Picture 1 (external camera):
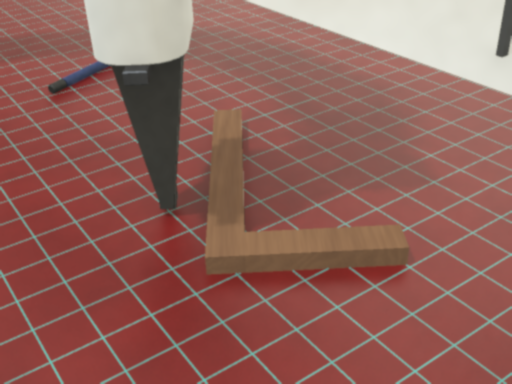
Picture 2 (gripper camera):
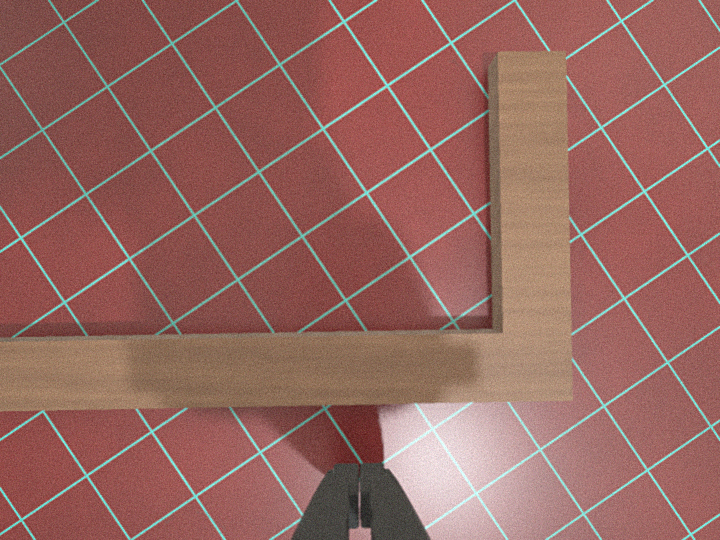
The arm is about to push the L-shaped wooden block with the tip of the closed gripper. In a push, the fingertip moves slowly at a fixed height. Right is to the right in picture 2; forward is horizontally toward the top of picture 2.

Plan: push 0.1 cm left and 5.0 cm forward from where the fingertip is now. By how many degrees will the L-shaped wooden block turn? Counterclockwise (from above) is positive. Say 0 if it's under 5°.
0
